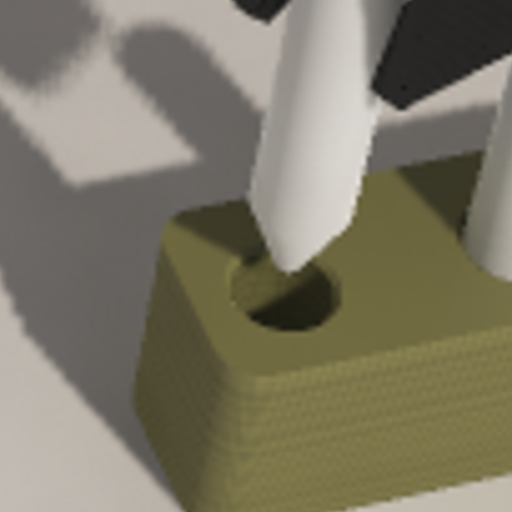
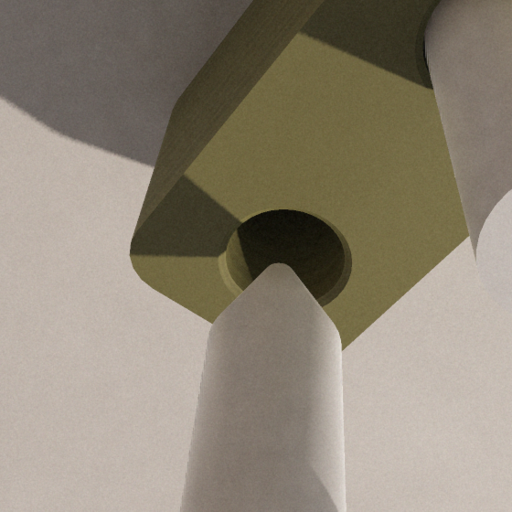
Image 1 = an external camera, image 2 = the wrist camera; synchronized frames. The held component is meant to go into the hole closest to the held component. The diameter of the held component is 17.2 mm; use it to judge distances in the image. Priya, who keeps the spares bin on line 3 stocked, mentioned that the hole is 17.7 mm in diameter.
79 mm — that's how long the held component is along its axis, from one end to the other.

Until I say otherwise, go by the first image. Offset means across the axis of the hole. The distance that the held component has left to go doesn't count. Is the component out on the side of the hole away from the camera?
Yes

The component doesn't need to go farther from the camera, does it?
No, it doesn't.

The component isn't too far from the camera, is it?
Yes, it is.
